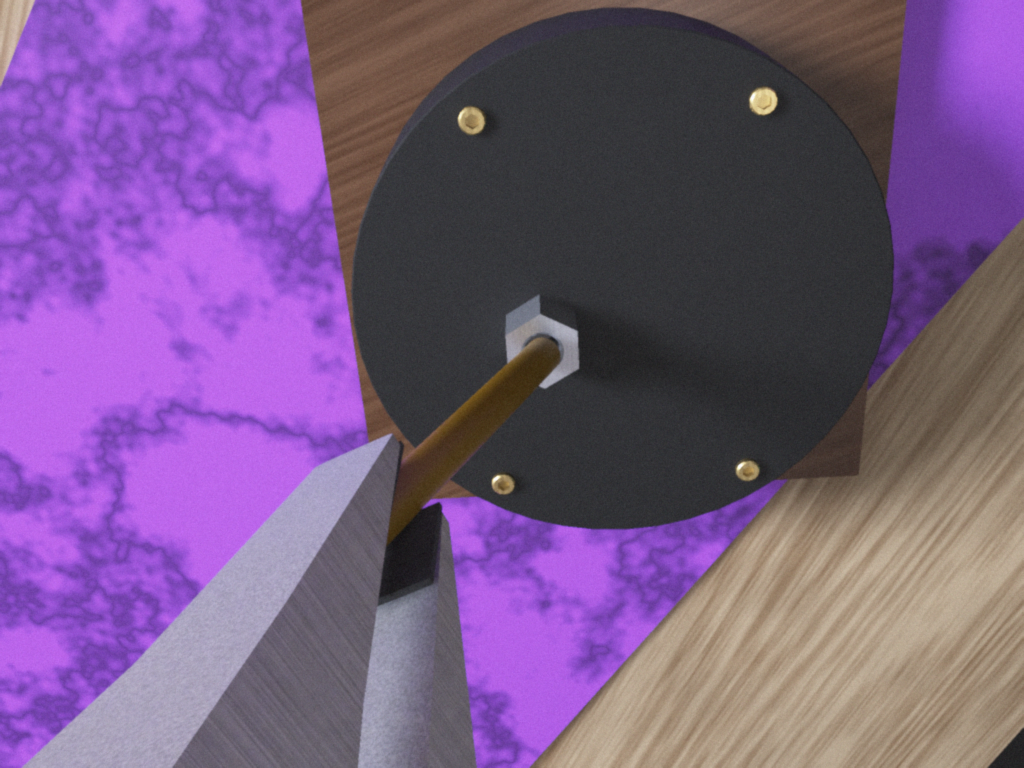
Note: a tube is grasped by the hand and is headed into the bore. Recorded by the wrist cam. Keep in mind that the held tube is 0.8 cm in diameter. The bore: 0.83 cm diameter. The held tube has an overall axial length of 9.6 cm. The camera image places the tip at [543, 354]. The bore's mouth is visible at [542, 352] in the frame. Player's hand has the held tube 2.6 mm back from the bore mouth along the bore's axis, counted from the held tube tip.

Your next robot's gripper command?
Tilt the tube's rear end 21 degrees to the right and 6 degrees further from the camera, pivoting on its tip. Move the tube 0.6 mm further from the camera. Then slide it straight in.
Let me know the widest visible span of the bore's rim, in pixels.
37 px
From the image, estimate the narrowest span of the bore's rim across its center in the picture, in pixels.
33 px
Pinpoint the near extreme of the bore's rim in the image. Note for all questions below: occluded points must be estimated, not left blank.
[541, 335]
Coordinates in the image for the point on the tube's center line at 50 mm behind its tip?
[449, 447]
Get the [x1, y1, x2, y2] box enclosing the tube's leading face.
[526, 337, 560, 371]
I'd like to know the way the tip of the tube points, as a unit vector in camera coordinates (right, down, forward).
[0.36, -0.35, 0.87]
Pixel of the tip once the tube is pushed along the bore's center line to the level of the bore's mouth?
[543, 349]
